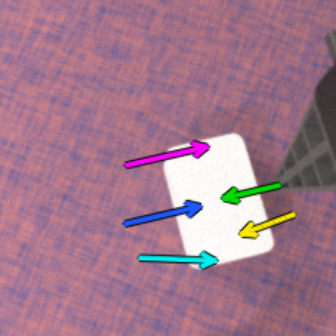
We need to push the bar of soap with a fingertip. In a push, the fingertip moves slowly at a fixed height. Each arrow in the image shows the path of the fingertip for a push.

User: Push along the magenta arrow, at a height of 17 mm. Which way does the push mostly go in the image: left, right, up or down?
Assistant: right

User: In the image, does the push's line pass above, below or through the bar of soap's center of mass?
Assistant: Above it

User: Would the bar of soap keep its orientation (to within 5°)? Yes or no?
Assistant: No
